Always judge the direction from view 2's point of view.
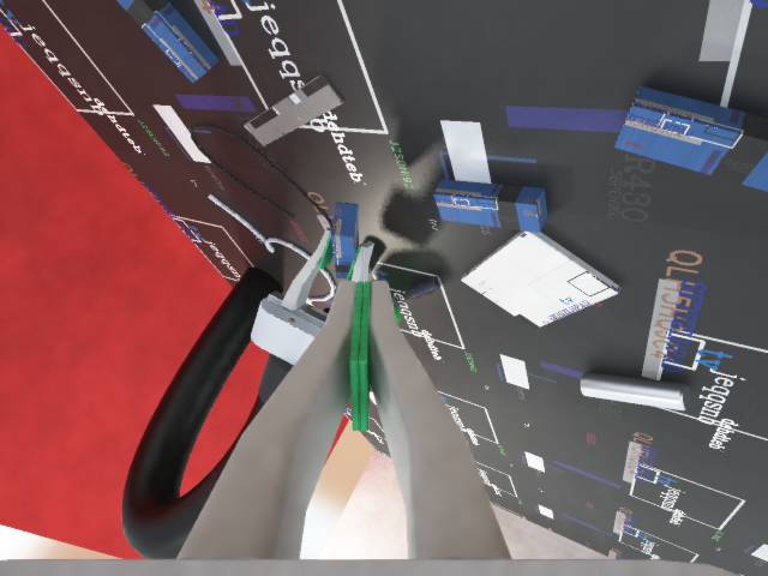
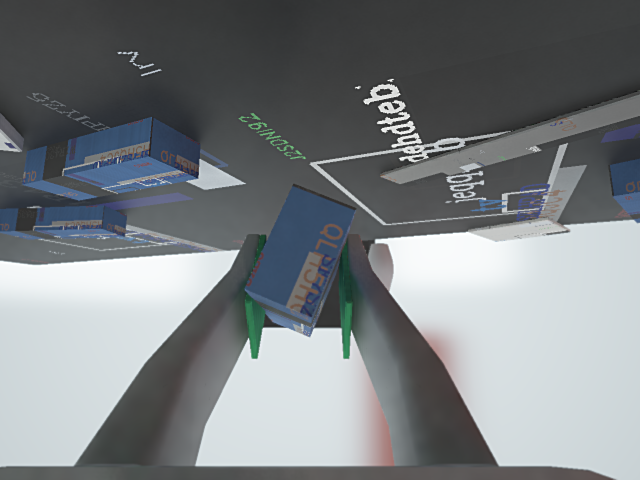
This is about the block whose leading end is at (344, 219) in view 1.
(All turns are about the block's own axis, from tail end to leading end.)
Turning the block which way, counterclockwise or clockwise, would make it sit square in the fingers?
Counterclockwise
